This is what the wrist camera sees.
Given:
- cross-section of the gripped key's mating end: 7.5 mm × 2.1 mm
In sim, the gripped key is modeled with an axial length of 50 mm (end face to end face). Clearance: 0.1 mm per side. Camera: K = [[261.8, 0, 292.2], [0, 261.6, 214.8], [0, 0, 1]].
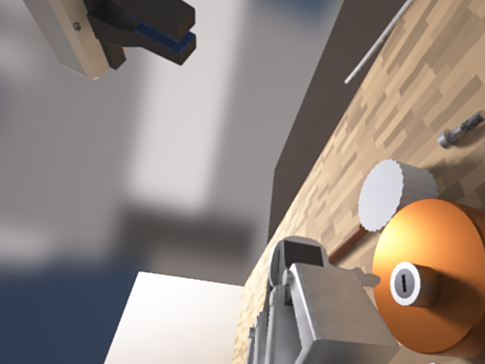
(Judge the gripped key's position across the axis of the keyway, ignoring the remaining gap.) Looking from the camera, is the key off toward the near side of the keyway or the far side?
Far side
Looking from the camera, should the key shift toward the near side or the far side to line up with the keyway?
Near side
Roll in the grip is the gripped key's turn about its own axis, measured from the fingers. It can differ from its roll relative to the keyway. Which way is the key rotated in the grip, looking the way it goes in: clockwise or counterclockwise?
clockwise
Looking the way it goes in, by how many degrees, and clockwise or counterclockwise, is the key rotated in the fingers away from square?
It's rotated 25° clockwise away from square.
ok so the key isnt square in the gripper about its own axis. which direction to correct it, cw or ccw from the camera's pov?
ccw
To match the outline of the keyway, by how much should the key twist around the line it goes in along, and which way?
Anticlockwise, 9°.
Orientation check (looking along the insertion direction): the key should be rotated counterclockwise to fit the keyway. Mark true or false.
True
